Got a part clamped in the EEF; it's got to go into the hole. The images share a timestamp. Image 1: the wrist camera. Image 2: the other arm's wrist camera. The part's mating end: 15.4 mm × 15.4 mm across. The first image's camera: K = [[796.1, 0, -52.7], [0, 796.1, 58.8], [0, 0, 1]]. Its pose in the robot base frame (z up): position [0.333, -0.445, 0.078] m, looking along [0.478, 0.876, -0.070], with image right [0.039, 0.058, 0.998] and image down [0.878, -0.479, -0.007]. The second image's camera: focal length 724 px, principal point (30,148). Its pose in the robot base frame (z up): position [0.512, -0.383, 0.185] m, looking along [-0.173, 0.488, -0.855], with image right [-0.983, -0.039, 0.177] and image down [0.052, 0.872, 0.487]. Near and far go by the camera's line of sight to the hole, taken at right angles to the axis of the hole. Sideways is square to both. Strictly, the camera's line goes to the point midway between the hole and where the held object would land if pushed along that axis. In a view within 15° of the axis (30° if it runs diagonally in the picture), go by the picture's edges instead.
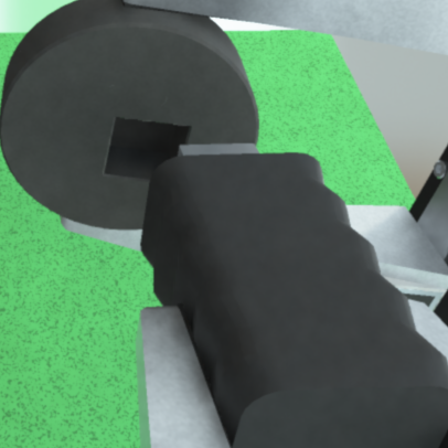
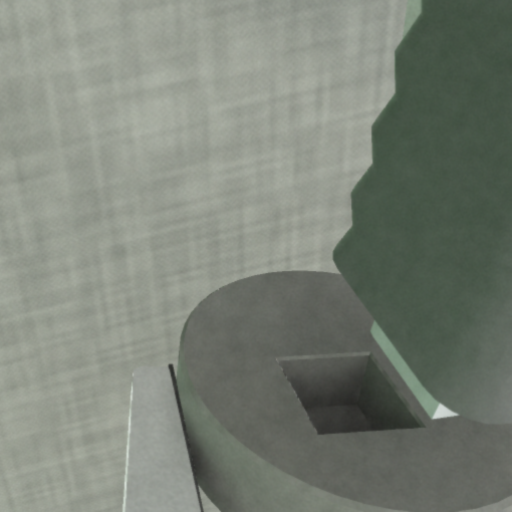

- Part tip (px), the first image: (210,171)
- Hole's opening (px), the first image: (145,151)
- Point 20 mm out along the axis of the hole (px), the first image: (153,209)
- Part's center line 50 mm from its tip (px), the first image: (305,377)
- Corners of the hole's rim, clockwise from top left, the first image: (115,118), (189,127), (174,184), (103,174)
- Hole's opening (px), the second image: (346,390)
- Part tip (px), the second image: (447,368)
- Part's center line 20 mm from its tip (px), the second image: (496,266)
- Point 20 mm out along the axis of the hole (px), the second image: (369,291)
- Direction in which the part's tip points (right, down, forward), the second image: [0.00, 0.83, 0.56]
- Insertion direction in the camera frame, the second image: [0.01, 0.90, 0.43]
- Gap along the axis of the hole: 14.0 mm
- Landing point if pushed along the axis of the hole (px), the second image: (425,439)
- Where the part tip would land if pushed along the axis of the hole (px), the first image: (200,132)

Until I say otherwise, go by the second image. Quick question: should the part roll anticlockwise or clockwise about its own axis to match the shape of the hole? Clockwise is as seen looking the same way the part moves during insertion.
Clockwise

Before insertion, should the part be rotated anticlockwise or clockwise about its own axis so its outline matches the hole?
Clockwise

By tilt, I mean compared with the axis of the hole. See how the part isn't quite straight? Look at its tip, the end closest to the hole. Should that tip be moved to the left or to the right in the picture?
Right

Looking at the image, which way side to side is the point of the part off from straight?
Left

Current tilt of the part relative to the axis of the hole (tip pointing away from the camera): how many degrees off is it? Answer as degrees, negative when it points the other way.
7

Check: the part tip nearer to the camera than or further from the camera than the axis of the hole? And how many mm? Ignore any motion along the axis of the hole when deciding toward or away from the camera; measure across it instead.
Nearer, 4.3 mm

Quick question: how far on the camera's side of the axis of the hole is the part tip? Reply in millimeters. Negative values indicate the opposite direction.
4.3

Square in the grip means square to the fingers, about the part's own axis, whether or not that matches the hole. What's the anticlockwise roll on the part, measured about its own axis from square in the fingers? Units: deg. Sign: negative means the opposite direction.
0
